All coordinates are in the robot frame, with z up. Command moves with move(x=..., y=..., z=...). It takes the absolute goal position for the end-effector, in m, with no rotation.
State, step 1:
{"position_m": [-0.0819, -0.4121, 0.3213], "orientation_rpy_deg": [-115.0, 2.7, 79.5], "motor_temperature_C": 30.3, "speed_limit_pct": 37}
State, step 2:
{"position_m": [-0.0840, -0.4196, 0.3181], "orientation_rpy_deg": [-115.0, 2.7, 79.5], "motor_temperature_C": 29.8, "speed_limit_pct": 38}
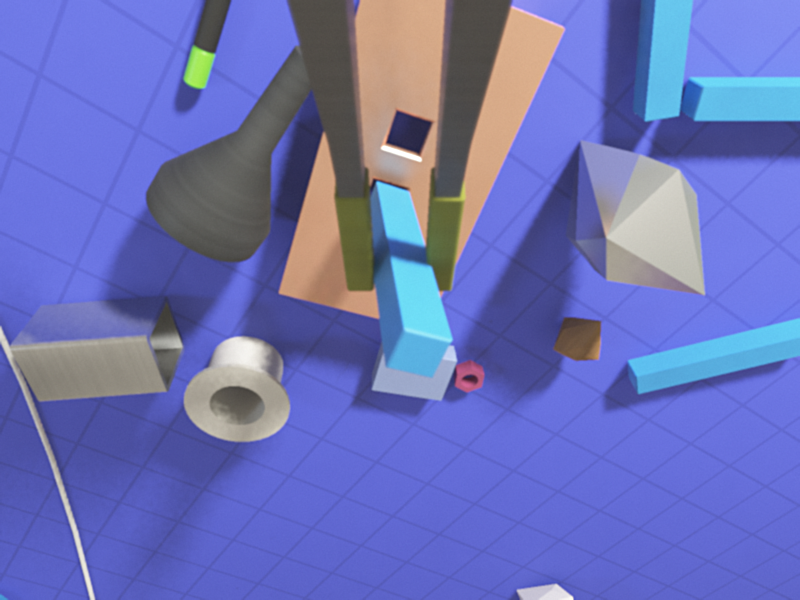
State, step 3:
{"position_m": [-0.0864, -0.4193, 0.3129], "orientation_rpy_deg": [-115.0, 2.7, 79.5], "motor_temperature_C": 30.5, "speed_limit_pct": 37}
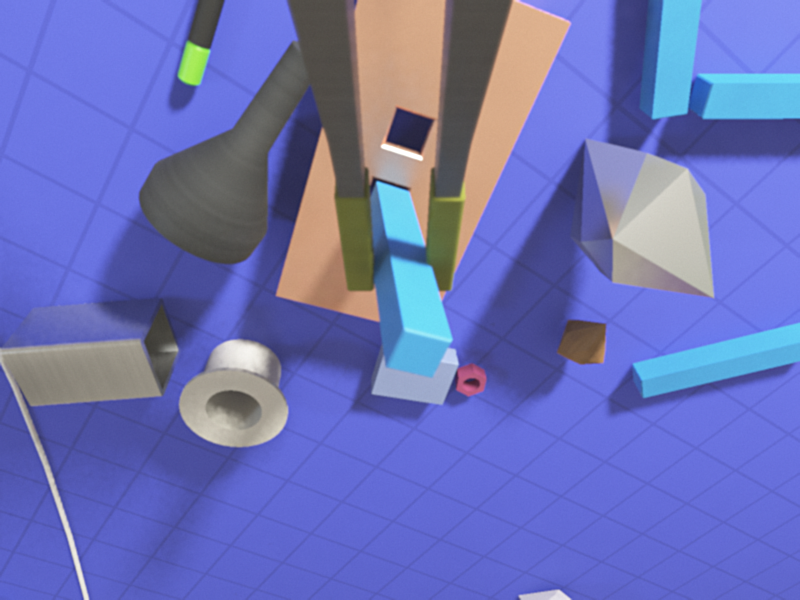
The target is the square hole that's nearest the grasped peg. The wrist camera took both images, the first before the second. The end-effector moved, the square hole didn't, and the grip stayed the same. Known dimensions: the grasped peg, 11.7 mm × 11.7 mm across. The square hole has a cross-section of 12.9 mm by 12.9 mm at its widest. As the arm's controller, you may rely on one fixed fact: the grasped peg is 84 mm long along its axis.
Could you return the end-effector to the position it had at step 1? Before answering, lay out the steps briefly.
Now at [-0.0864, -0.4193, 0.3129]
Move by [0.0045, 0.0072, 0.0084]
x: -0.0864 + 0.0045 = -0.0819
y: -0.4193 + 0.0072 = -0.4121
z: 0.3129 + 0.0084 = 0.3213
Answer: move(x=-0.0819, y=-0.4121, z=0.3213)
